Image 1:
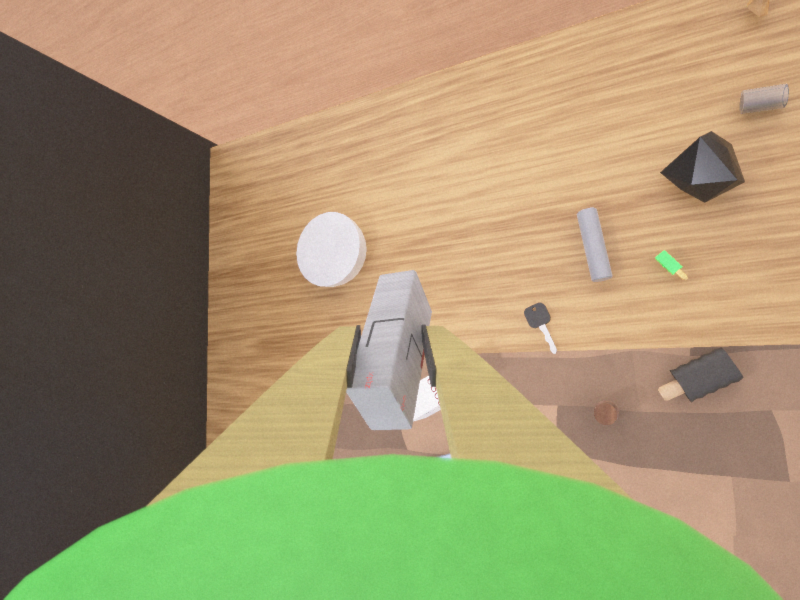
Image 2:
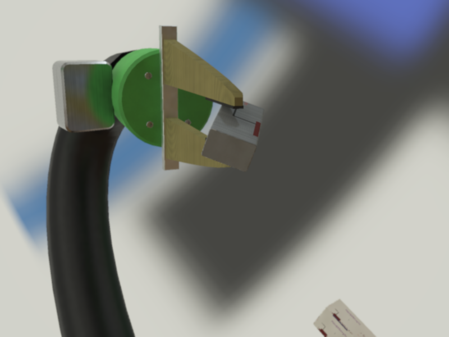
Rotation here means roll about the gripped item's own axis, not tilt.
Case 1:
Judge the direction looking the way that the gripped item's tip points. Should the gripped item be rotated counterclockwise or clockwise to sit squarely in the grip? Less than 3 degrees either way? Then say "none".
Clockwise
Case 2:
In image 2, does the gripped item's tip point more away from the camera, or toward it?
Toward
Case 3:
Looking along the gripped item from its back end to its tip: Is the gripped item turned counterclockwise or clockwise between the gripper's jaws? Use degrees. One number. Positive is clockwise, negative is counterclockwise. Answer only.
-19
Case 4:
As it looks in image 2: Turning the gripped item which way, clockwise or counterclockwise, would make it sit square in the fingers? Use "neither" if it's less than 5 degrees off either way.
Counterclockwise
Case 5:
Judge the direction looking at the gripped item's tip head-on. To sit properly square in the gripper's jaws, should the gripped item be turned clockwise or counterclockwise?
Counterclockwise
